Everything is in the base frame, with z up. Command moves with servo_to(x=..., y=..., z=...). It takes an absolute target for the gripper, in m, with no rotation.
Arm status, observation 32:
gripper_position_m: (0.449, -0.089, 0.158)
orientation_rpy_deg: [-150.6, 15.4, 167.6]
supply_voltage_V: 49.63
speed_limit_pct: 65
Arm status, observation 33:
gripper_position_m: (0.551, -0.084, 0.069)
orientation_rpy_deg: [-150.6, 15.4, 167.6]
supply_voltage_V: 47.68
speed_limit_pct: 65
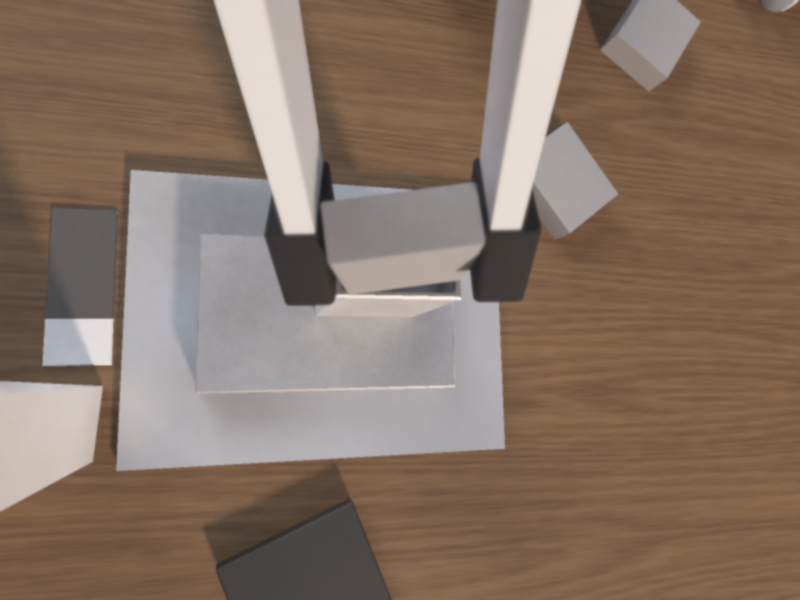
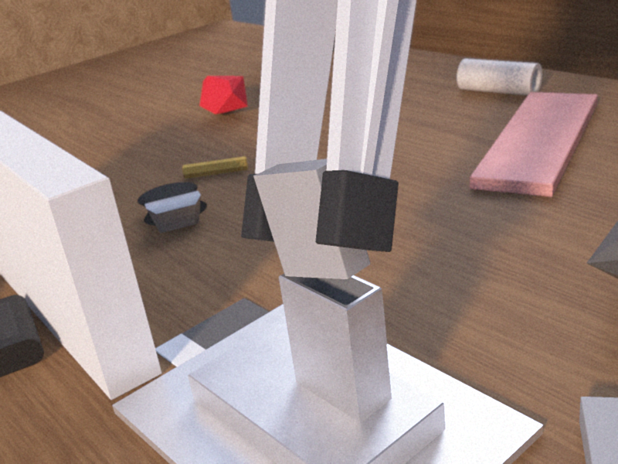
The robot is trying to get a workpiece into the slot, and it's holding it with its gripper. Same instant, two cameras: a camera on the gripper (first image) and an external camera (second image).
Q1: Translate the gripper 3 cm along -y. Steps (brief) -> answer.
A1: Now at (0.551, -0.084, 0.069)
Move by (0.000, -0.030, 0.000)
x: 0.551 + 0.000 = 0.551
y: -0.084 - 0.030 = -0.114
z: 0.069 + 0.000 = 0.069
Answer: servo_to(x=0.551, y=-0.114, z=0.069)
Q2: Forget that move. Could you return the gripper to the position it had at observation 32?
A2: servo_to(x=0.449, y=-0.089, z=0.158)
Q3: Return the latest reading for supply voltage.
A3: 47.68 V
